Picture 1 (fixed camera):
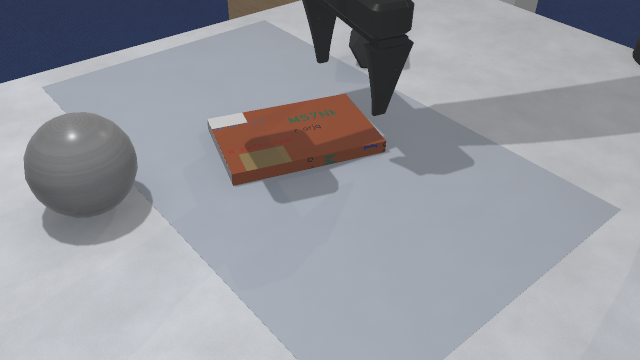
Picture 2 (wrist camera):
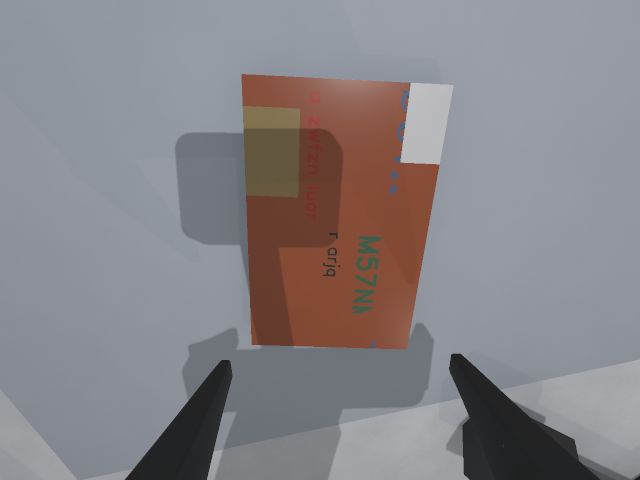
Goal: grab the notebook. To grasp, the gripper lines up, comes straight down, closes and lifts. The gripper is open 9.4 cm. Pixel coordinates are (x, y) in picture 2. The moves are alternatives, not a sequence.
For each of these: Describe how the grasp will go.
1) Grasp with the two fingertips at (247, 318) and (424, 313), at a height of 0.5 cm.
It's held firmly, and lifts cleanly.
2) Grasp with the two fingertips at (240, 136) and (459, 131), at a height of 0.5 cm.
It's held firmly, and lifts cleanly.
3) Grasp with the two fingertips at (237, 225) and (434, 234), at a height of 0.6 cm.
It's held firmly, and lifts cleanly.
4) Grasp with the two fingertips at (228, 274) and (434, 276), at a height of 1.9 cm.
The fingers miss it, and close on air.
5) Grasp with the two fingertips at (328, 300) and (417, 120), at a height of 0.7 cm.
A finger hits the notebook on the way in.
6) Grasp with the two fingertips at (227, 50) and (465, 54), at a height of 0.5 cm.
The fingers miss it, and close on air.
